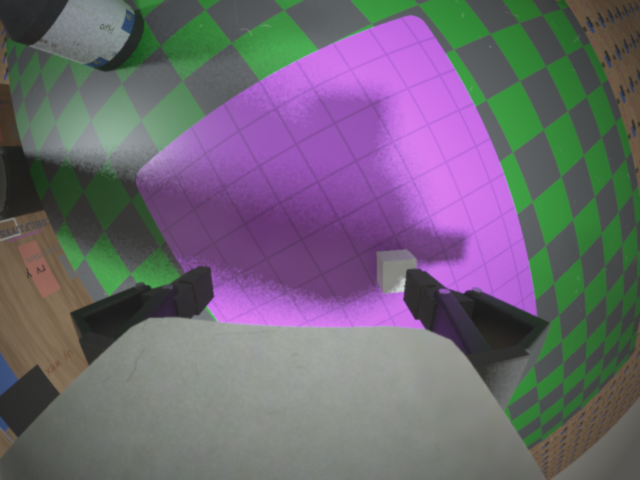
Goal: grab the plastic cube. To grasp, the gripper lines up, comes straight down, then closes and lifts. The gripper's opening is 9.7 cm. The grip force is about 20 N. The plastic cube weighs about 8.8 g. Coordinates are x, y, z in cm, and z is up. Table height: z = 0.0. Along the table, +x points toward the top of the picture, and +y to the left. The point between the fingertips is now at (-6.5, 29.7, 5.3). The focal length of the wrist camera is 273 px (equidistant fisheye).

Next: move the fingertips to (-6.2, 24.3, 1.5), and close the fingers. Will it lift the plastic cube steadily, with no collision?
Yes

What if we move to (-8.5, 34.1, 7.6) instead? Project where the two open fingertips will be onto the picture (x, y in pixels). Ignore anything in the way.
(131, 327) and (313, 346)

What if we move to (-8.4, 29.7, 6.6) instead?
(209, 327) and (406, 331)

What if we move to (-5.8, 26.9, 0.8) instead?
(279, 247) and (426, 247)

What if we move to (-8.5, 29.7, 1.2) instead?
(239, 287) and (384, 289)

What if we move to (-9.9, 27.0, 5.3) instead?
(267, 341) and (440, 338)

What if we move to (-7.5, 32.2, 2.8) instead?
(194, 280) and (350, 284)

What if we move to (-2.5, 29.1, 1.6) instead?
(239, 198) and (401, 199)
